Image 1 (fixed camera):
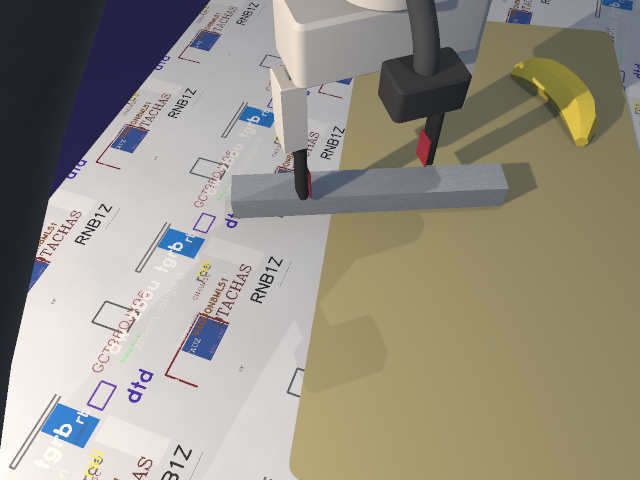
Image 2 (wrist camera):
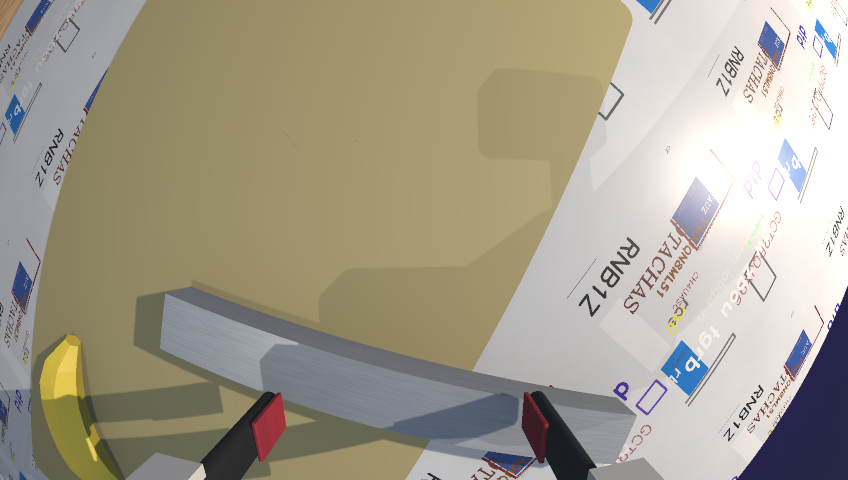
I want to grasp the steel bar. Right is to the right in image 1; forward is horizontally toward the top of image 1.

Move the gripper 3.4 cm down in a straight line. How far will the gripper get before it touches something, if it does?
About 0.7 cm
